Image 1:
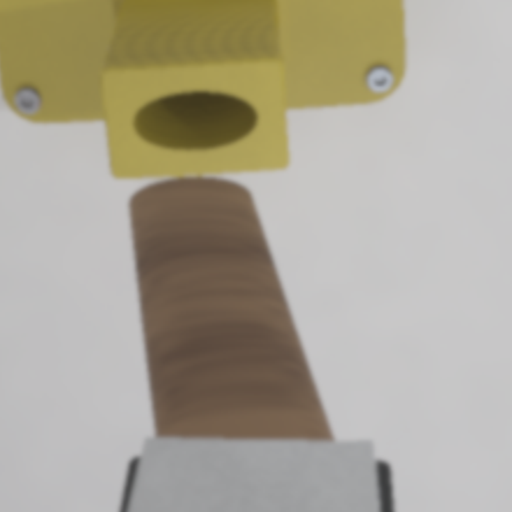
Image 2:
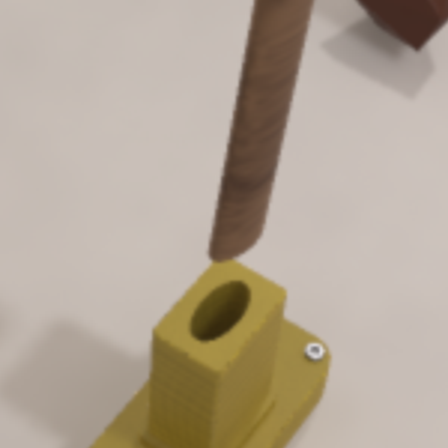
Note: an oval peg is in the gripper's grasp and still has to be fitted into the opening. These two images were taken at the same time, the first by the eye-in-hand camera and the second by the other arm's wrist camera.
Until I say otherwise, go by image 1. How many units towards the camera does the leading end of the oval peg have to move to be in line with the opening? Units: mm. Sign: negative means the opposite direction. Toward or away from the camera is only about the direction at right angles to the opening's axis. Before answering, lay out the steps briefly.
Image 1: leading end at [190, 198], opening at [195, 121]
Image 2: leading end at [235, 242], opening at [220, 310]
Let g be the gap along the axis, d the offset away from image 1's camera, and s the offset to the right in image 1
s ≈ 0.3 mm
In image 1 it looks 11.0 mm out along the axis: 0.36 g + 0.93 d = 11.0
In image 2 it looks 14.7 mm out along the axis: 0.59 g - 0.5 d + 0.63 s = 14.7
Solving: g = 26.1 mm, d = 1.7 mm
=> +1.7
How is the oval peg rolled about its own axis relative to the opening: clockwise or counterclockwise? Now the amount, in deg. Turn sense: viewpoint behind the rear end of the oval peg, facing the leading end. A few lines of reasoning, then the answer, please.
Across its leading end, its midline runs from [136, 201] to [243, 195]
Matched to the opening, that would run from [136, 204] to [243, 192]
So it's rolled about 4° clockwise
=> 4° clockwise
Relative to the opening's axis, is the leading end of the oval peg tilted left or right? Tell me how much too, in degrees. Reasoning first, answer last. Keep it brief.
Leading end at [190, 198]
50 mm back along its center line: [231, 385]
If it were straight, that would be at [174, 390]
The difference has a component of 57.0 px right
At about 9.48 px/mm, that's 57.0 / 9.48 = 6.0 mm
Its rear end leans asin(6.0 / 50) = 7° that way, so its leading end points left
=> 7° left
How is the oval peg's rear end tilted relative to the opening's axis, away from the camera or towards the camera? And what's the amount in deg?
1° towards
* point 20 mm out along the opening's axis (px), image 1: [190, 170]
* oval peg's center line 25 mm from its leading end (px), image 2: [253, 154]
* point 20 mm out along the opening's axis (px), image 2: [226, 256]
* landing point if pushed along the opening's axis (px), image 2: [227, 314]
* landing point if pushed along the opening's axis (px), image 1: [196, 131]
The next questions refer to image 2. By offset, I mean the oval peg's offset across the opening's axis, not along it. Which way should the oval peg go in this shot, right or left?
It should go left.
